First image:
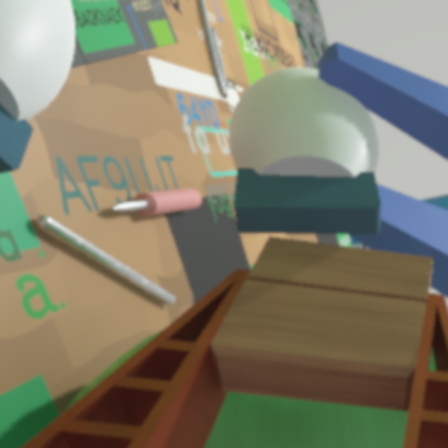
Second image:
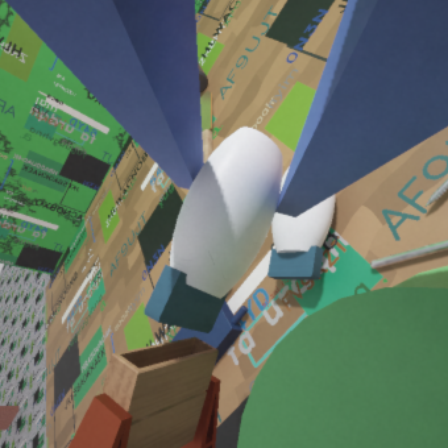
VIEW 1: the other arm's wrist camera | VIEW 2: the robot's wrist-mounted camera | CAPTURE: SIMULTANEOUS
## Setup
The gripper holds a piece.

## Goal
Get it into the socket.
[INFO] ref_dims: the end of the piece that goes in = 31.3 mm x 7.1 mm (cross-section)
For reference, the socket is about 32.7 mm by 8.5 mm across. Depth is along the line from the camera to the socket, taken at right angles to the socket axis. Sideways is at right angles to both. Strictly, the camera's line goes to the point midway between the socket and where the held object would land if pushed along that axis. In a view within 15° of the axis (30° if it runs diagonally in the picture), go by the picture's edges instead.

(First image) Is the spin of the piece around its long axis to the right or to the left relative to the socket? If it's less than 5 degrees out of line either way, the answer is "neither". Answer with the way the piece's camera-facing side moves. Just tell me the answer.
neither

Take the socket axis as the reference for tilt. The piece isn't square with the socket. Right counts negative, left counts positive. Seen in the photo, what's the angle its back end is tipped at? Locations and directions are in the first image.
14°

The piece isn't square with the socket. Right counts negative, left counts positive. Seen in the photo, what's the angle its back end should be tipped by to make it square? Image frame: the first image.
-14°

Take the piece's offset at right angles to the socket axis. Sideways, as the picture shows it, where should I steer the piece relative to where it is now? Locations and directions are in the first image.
Further right

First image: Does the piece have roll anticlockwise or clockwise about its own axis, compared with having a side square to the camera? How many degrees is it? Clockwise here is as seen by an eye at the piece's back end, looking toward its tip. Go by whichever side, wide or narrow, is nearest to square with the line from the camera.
1 degree anticlockwise

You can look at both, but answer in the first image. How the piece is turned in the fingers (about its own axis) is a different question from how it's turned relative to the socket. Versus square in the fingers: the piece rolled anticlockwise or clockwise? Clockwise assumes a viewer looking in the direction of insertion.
Clockwise

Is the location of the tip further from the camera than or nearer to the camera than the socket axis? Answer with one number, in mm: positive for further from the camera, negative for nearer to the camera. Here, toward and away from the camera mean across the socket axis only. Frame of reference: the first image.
-4.3

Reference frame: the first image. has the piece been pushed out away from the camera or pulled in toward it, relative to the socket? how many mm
pulled in toward the camera, 4.3 mm
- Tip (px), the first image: (310, 220)
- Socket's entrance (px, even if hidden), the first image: (352, 267)
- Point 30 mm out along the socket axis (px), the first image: (373, 202)
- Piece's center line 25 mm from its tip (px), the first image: (307, 167)
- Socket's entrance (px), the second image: (171, 351)
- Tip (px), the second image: (179, 324)
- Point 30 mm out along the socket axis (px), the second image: (196, 260)
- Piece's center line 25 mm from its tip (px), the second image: (209, 259)
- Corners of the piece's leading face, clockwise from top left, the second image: (144, 314), (195, 326), (208, 333), (158, 322)
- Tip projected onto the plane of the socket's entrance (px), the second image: (176, 336)
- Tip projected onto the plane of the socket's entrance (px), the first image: (305, 231)
